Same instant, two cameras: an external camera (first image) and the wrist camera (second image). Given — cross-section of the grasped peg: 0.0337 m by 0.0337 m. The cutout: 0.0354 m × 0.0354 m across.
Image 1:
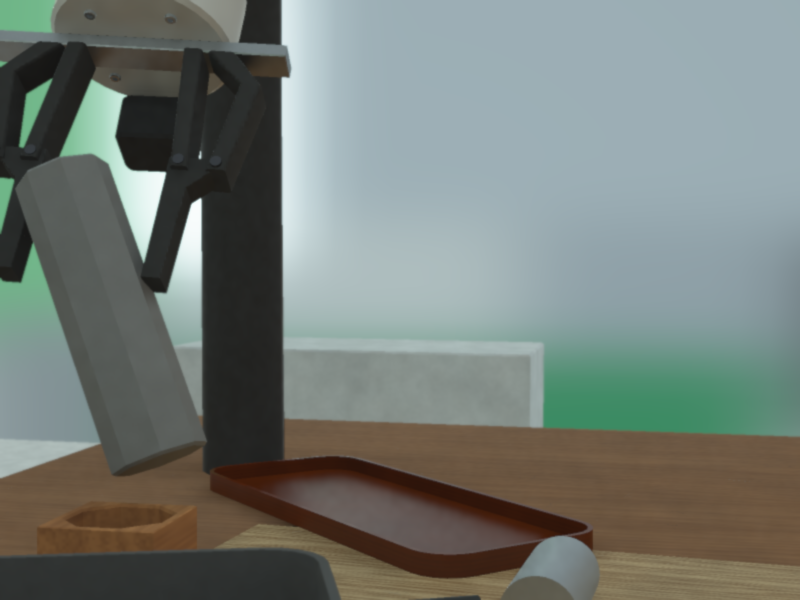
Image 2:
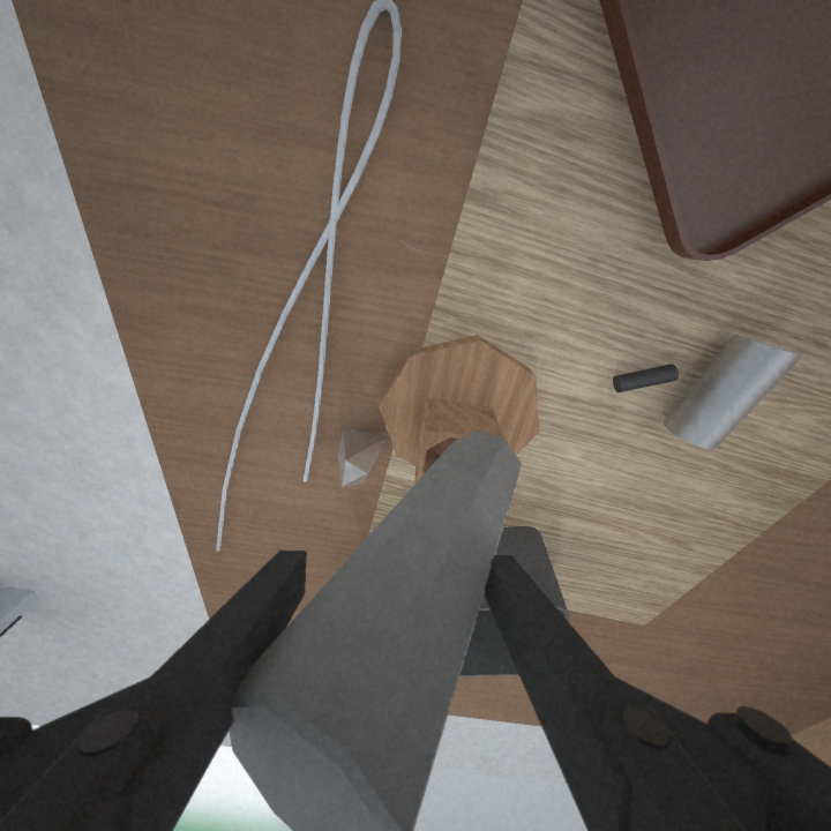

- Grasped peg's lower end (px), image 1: (160, 460)
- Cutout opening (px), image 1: (120, 515)
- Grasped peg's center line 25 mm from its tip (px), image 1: (139, 398)
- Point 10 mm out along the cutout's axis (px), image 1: (120, 487)
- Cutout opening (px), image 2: (456, 466)
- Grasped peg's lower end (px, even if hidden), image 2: (483, 464)
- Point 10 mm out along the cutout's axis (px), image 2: (457, 478)
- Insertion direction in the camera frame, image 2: [0.04, -0.50, 0.86]
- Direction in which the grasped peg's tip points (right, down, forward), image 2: [0.41, -0.28, 0.87]
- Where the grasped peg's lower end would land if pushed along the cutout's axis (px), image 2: (479, 444)
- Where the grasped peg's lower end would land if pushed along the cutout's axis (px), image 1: (160, 506)
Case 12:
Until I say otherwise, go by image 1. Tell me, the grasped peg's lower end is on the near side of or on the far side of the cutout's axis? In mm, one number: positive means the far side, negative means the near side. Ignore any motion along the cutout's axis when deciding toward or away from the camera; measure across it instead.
+12
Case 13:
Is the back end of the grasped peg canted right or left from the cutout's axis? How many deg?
18° left
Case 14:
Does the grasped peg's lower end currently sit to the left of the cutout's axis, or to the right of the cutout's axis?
Right
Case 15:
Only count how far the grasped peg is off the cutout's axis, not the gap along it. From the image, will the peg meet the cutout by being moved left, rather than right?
Yes
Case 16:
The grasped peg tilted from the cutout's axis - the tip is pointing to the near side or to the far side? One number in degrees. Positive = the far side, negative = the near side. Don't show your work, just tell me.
-17
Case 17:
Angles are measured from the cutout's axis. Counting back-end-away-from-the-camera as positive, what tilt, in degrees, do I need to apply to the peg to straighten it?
-17 degrees
